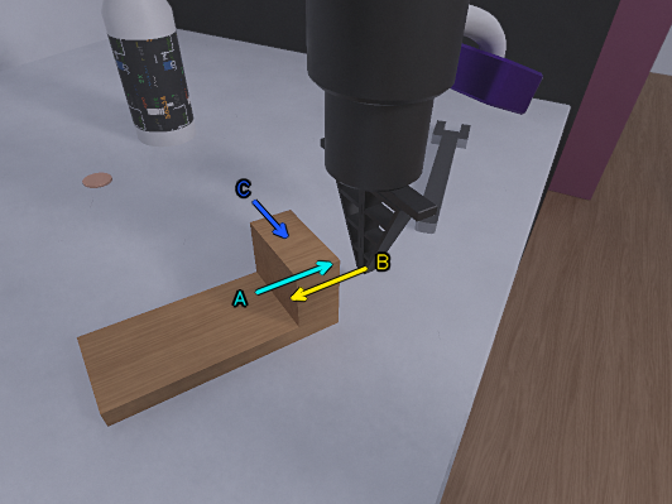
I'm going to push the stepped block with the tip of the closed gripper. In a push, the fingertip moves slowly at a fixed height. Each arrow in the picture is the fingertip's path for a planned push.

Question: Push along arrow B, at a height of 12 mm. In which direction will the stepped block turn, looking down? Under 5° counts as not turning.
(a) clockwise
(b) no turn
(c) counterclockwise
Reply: b
